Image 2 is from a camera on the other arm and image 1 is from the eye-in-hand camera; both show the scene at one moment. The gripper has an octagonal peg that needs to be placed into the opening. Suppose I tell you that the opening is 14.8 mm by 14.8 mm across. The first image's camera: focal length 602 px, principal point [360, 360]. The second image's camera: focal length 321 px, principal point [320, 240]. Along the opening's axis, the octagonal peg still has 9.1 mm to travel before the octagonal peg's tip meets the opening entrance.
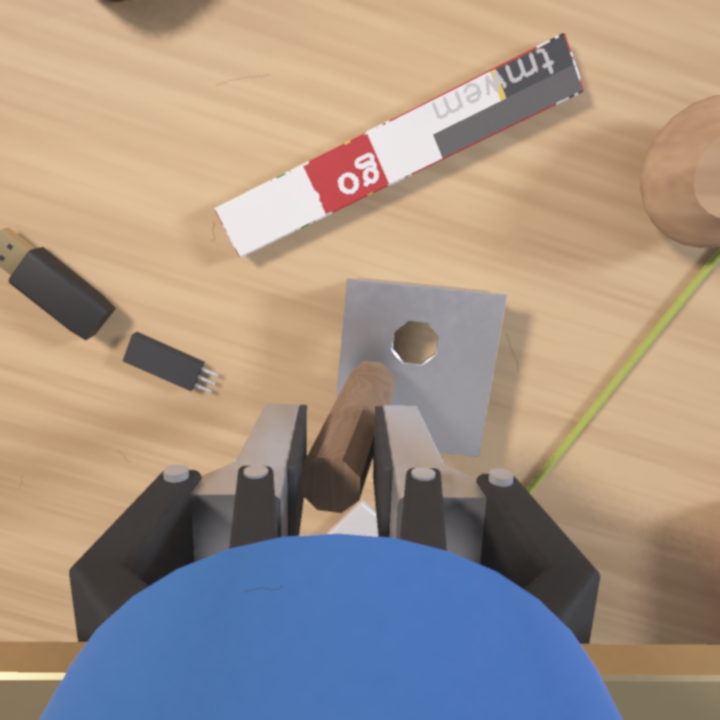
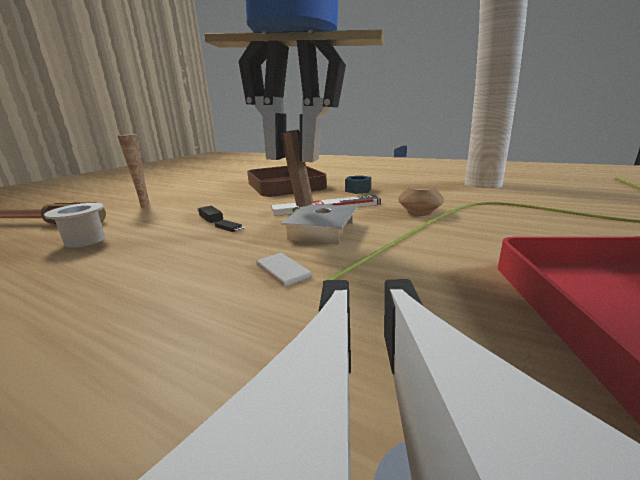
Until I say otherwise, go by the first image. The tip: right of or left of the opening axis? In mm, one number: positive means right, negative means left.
-15

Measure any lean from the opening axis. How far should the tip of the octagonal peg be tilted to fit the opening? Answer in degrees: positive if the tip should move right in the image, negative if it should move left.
-8°

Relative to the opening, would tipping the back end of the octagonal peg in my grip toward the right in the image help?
Yes

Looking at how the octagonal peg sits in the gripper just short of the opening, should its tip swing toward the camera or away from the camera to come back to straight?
Its tip should swing 2° away from the camera.

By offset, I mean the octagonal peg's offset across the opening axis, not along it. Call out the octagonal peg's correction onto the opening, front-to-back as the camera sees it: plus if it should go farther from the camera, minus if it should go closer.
-10 mm
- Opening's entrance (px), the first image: [415, 343]
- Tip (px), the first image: [372, 382]
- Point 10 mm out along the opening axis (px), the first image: [416, 352]
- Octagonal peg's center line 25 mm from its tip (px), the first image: [358, 415]
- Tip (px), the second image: [304, 204]
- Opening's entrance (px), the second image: [323, 210]
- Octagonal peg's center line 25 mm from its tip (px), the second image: [299, 176]
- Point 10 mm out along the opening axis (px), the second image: [322, 200]
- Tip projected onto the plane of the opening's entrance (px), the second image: [305, 213]
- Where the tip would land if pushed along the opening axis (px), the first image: [372, 373]
